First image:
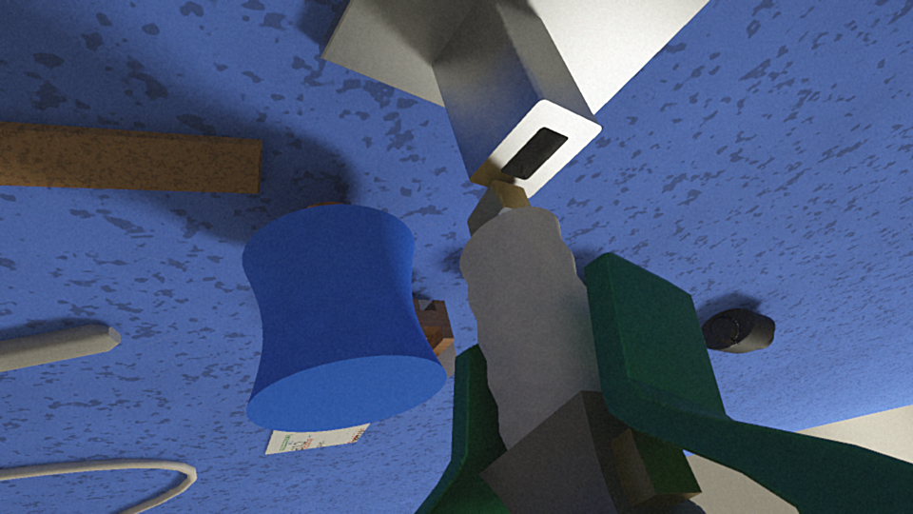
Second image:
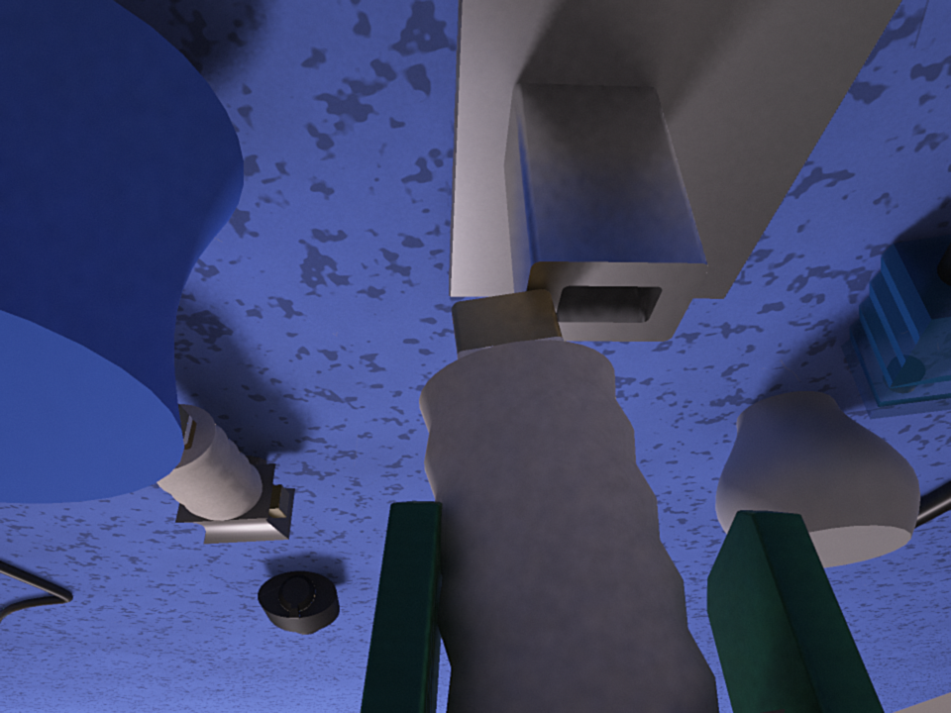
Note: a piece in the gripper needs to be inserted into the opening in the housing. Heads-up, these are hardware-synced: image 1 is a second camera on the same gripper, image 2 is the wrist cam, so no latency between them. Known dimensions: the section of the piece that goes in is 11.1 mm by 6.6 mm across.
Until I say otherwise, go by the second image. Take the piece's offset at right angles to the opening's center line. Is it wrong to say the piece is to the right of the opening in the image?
Yes

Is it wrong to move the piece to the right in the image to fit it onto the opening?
No

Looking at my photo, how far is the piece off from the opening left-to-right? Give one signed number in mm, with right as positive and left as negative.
-12.0 mm

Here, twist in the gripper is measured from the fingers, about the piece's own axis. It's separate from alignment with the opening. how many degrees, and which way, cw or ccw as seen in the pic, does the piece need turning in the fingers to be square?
6° cw

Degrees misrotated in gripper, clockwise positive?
-6°

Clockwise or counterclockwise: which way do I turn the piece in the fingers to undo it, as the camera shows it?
clockwise

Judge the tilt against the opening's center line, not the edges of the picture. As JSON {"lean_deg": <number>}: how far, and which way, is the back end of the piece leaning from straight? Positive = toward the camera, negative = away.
{"lean_deg": 6}

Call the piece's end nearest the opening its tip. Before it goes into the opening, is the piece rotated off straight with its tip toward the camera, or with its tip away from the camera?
It's rotated with its tip away from the camera.

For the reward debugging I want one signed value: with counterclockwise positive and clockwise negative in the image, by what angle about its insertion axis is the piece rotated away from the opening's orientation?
8°

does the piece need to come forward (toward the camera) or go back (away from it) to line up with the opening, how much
back, 2.1 mm

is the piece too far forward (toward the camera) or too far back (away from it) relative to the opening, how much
too far forward, 2.1 mm

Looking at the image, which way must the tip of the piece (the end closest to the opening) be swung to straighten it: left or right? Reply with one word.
right
